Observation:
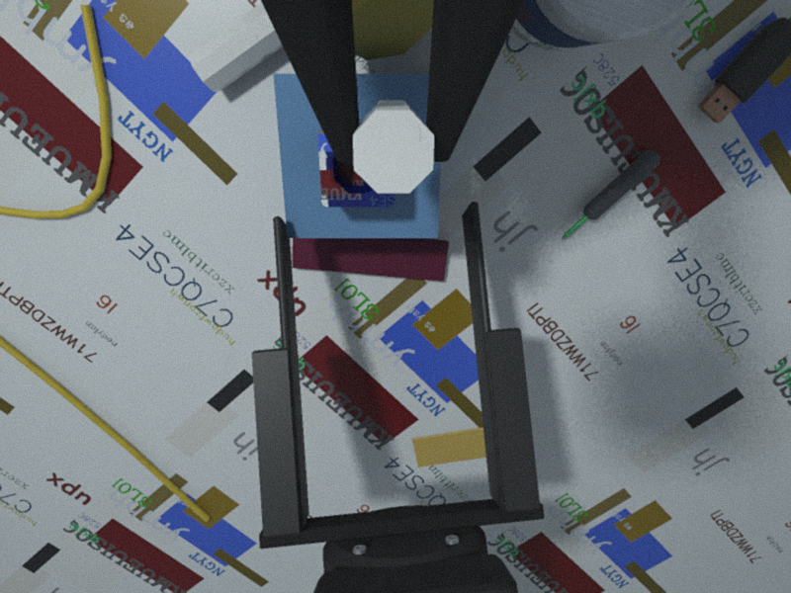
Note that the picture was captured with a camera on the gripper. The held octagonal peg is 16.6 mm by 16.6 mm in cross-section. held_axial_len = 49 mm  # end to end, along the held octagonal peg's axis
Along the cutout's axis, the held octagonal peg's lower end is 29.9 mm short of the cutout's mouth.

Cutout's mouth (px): [357, 169]
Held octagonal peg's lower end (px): [392, 130]
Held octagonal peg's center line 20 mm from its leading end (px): [392, 137]
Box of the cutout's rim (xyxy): [332, 144, 381, 194]
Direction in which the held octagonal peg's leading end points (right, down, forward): [-0.01, -0.40, 0.92]
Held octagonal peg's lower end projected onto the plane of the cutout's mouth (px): [392, 122]
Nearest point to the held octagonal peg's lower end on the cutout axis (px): [351, 185]
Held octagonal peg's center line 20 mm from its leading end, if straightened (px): [392, 137]

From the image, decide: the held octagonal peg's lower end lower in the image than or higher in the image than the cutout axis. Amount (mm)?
16.2 mm higher

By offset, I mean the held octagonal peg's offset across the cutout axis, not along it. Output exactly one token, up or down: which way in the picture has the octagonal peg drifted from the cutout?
up

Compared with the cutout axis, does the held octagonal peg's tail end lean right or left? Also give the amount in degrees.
0°

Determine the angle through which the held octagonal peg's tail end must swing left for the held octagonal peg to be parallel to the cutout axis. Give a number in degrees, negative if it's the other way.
0
